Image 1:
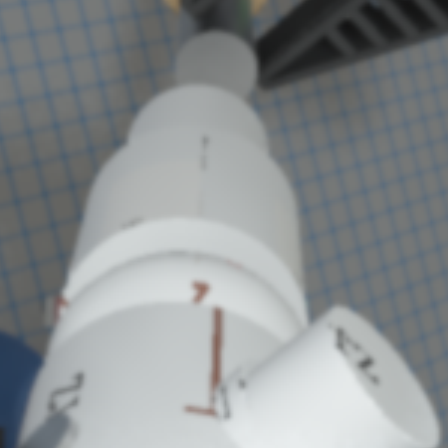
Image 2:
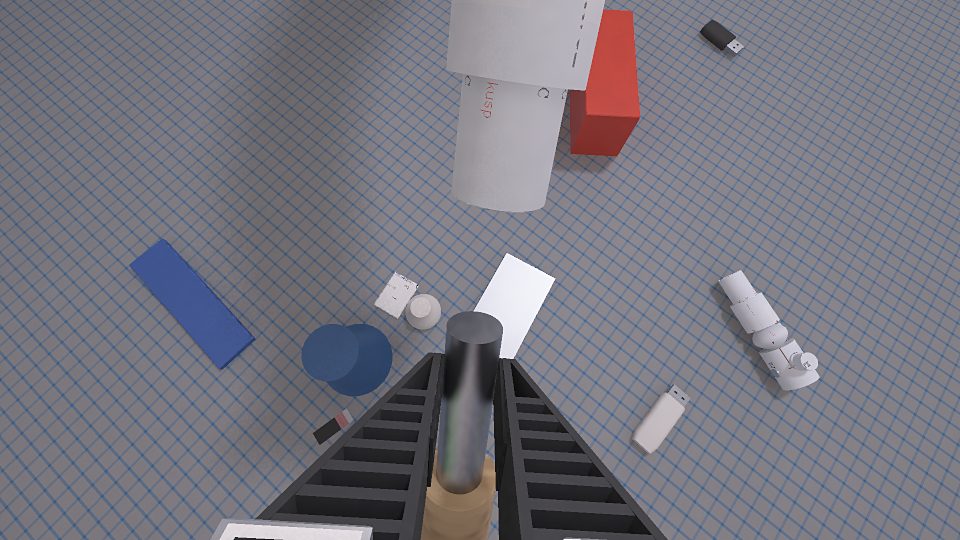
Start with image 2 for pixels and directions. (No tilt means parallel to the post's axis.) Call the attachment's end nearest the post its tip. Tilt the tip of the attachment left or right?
Right
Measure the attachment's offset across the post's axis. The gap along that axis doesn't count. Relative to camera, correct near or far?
Near
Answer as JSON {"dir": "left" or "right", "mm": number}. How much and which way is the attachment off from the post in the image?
{"dir": "right", "mm": 1.7}
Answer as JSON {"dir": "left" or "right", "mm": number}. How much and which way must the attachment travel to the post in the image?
{"dir": "left", "mm": 1.7}
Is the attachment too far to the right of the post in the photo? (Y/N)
Y
